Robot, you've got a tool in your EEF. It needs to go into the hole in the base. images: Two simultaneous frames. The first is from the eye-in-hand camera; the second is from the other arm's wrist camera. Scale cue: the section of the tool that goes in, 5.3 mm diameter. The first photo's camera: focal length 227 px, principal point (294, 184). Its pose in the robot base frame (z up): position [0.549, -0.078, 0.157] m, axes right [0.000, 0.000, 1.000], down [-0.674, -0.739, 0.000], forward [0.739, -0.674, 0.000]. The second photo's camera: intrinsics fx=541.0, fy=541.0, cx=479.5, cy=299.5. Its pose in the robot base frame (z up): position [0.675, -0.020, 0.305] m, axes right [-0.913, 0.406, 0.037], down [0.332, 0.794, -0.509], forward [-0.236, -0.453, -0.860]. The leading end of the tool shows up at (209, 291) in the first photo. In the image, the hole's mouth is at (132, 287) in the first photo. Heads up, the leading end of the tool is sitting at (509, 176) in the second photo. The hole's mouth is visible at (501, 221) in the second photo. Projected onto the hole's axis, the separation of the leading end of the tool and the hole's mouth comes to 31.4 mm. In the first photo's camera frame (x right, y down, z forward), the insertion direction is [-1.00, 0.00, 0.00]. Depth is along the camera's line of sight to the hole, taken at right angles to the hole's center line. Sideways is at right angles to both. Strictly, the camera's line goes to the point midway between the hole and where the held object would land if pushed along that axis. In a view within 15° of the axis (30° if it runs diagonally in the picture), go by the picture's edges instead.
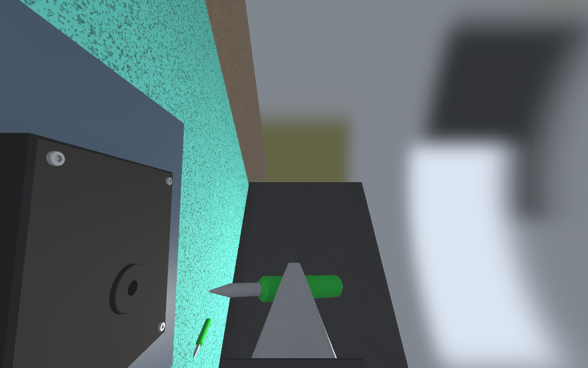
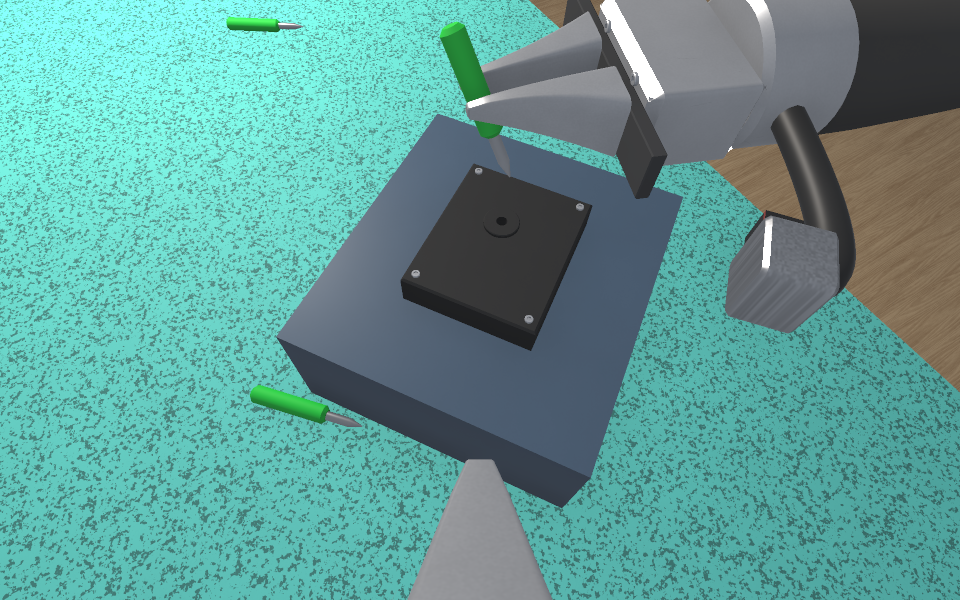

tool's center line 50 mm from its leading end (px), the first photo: (312, 286)
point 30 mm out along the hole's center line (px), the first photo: (207, 287)
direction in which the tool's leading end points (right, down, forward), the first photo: [-0.85, -0.18, -0.49]
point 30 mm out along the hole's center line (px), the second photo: (506, 179)
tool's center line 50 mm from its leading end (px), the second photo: (467, 69)
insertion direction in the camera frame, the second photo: [-0.04, 0.51, 0.86]
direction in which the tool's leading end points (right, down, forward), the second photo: [0.37, 0.73, 0.58]
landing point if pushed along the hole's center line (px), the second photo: (504, 220)
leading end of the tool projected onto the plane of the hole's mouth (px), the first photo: (130, 291)

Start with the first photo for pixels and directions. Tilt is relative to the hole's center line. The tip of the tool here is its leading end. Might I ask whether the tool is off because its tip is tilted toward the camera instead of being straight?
Yes

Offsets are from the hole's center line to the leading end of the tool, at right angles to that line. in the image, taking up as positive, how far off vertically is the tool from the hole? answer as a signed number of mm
-1.2 mm

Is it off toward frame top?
No

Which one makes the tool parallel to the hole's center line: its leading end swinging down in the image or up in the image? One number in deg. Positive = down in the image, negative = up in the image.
-2

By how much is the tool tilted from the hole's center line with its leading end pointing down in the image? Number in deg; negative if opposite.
2

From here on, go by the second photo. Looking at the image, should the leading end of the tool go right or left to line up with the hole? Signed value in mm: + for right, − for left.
-1.4

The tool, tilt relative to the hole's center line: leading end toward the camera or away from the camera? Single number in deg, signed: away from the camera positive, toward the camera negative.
-18

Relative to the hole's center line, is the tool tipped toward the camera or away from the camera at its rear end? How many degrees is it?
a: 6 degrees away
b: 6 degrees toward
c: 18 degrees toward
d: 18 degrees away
d
